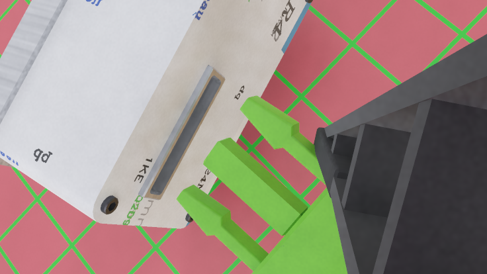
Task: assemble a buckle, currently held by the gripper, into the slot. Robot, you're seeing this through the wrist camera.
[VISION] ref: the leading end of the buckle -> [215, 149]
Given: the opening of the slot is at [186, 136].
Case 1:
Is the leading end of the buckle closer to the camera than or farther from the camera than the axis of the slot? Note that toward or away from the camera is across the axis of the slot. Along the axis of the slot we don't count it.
closer

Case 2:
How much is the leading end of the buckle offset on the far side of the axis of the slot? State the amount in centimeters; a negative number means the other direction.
-1.58

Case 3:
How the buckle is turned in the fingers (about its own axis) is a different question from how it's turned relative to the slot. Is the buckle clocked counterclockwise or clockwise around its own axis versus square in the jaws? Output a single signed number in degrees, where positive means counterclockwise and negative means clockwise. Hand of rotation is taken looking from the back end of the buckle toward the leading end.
+2

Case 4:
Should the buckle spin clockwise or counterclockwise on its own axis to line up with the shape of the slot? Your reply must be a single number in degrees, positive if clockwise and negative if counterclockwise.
+21

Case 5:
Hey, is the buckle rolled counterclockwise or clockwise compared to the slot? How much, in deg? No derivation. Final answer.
21° counterclockwise

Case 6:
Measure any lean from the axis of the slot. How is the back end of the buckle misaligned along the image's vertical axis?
Tilted down

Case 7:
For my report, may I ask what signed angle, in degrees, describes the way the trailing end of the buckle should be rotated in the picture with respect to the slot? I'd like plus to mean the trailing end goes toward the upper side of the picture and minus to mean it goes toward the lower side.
+13°

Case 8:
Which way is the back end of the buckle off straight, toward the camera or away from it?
Away from the camera, by 10°.

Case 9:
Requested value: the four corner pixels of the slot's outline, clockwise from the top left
[213, 74], [222, 81], [160, 195], [148, 193]

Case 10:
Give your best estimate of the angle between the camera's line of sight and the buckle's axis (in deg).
76

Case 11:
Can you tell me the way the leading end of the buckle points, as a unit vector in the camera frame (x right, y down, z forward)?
[-0.74, -0.66, 0.13]

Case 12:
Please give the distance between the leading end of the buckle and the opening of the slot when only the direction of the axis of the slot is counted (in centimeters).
1.70

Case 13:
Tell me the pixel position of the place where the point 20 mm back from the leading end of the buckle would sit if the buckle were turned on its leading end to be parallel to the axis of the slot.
[286, 188]

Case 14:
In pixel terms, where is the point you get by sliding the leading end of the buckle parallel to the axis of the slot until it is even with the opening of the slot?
[160, 119]
